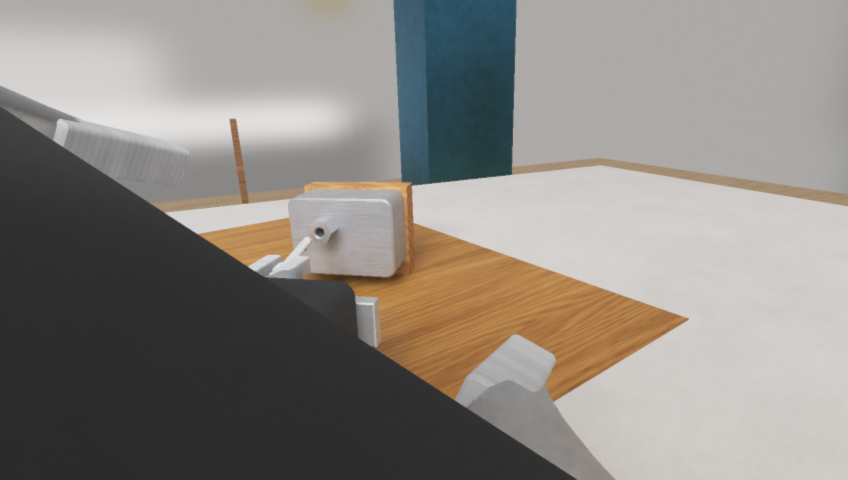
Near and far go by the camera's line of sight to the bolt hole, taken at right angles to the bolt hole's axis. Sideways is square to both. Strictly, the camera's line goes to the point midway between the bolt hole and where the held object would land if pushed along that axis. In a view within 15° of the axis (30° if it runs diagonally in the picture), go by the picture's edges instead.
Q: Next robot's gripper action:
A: Tilt the held bolt's rear end 8° toward the top of the picture, pivoting on its tip. Then slide it straight in.
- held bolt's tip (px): (307, 241)
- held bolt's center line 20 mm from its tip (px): (294, 256)
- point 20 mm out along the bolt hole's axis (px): (303, 243)
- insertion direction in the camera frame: [0.21, -0.30, 0.93]
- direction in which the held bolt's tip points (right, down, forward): [0.11, -0.40, 0.91]
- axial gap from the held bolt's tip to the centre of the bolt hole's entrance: 15 mm
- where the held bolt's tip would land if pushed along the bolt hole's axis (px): (319, 233)
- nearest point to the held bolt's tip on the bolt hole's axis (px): (307, 240)
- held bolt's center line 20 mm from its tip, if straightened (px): (290, 252)
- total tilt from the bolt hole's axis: 8°
